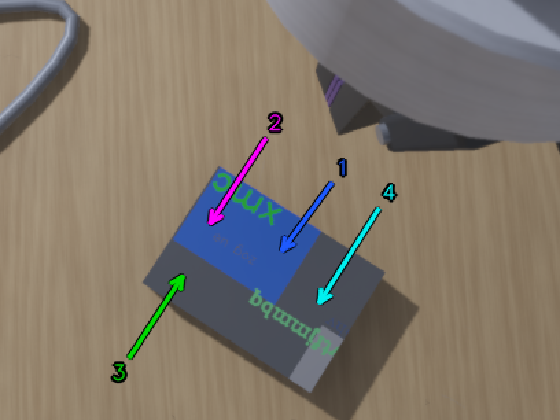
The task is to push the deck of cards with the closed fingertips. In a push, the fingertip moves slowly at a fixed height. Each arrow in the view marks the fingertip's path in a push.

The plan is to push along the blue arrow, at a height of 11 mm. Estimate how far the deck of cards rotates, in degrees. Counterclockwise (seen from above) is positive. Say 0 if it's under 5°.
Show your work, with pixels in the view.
The push goes from (331, 183) to (282, 249).
In the view, it goes mostly down.
The center of mass is at (262, 278).
The push's line passes through the center of mass.
Pushing down, through the center of mass, slides it with almost no turn.
Answer: 0
